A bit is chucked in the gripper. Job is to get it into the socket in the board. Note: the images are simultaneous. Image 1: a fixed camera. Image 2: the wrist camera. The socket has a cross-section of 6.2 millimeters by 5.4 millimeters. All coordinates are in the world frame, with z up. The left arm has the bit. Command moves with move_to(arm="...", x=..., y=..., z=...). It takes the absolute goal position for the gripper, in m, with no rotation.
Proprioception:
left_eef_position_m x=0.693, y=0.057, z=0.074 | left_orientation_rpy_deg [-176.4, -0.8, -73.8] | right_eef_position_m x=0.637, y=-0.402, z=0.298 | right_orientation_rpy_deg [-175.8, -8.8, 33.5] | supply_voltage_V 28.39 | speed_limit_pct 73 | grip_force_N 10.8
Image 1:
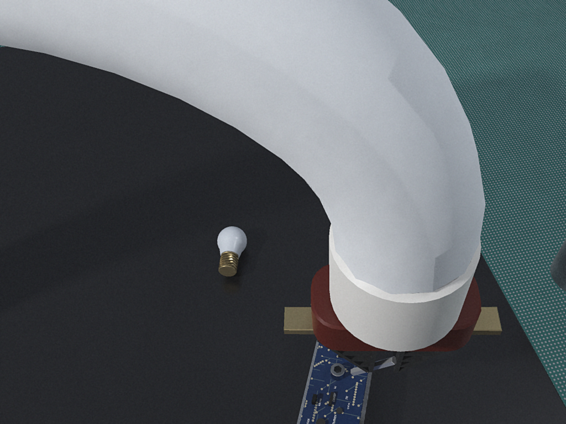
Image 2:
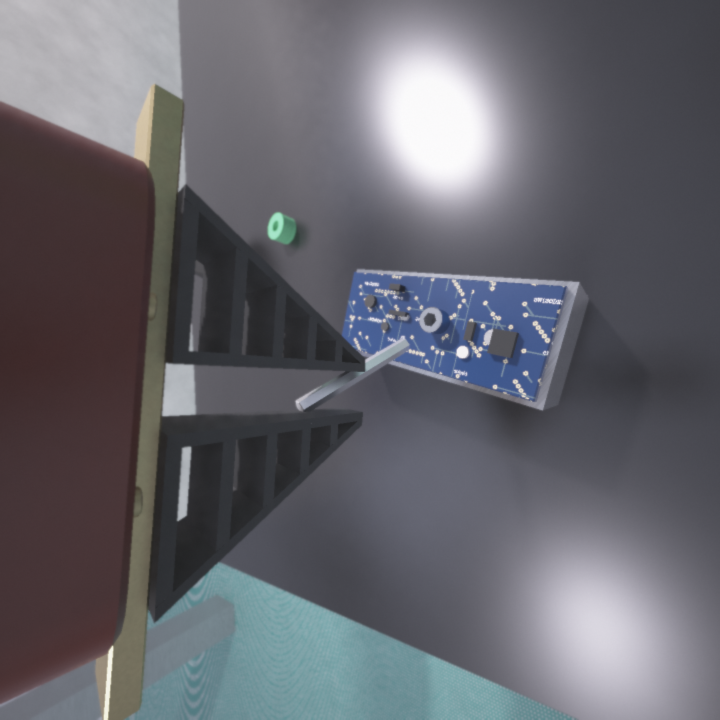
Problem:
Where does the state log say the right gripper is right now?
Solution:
x=0.637, y=-0.402, z=0.298
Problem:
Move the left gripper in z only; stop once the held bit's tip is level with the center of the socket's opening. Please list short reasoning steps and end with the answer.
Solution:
Now at x=0.693, y=0.057, z=0.074
Move by x=0.000, y=0.000, z=-0.008
x: 0.693 + 0.000 = 0.693
y: 0.057 + 0.000 = 0.057
z: 0.074 - 0.008 = 0.066
Answer: move_to(arm="left", x=0.693, y=0.057, z=0.066)
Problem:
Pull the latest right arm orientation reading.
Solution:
[-175.8, -8.8, 33.5]
